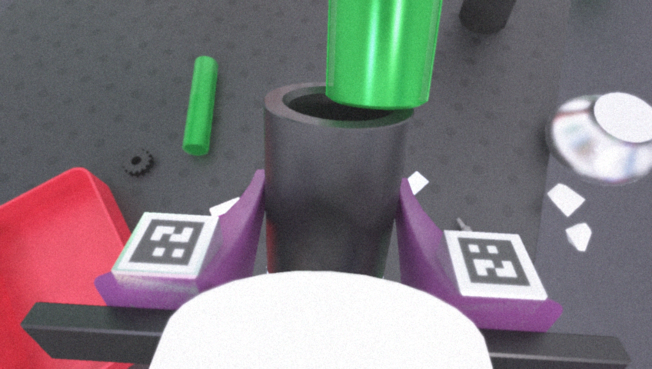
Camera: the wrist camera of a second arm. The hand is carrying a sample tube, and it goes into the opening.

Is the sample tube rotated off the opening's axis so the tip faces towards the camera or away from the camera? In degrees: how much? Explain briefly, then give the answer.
If it were straight, the sample tube would be seen about 74° from end-on
It's seen about 79° from end-on
Its tail end leans 79 - 74 = 5° away from the camera, so its tip points towards the camera
=> Towards, 5 deg
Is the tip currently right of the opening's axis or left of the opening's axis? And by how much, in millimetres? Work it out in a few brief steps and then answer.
Tip at [375, 99], opening at [338, 101]
Gap along the axis ≈ 1.7 mm
Pushed straight in, it lands at [375, 105]
Its miss has a component of 36.3 px right
Scale that way ≈ 3.56 px/mm
Offset = 36.3 / 3.56 = 10.2 mm
=> Right, 10.2 mm
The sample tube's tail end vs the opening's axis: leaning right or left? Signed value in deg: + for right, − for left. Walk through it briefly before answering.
Tip at [375, 99]
20 mm back along its center line: [382, 20]
If it were straight, that would be at [386, 21]
The difference has a component of 3.2 px left
At about 3.96 px/mm, that's 3.2 / 3.96 = 0.8 mm
Its tail end leans asin(0.8 / 20) = 2° that way, so its tip points right
=> -2
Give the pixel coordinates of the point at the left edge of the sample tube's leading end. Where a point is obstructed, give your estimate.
[330, 97]
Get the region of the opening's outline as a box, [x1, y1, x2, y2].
[288, 87, 389, 118]
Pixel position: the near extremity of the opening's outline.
[334, 117]
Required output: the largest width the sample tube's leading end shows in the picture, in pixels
91 px
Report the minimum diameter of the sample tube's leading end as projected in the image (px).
17 px
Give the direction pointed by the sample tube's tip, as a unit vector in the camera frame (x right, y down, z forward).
[-0.03, 0.91, 0.41]
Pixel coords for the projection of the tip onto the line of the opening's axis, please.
[339, 95]
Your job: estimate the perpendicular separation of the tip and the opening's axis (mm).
10.2 mm
